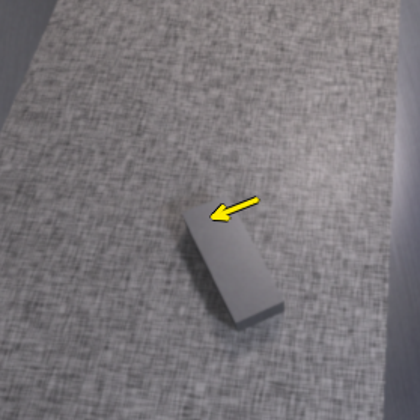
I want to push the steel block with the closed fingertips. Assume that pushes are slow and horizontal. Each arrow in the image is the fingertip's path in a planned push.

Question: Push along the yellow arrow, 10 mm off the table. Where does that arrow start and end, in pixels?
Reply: From (256, 200) to (214, 216)

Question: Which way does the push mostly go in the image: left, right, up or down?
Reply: left

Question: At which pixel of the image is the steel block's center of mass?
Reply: (232, 261)

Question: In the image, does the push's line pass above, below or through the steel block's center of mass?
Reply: Above it

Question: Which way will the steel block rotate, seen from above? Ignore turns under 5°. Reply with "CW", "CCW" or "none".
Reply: CCW
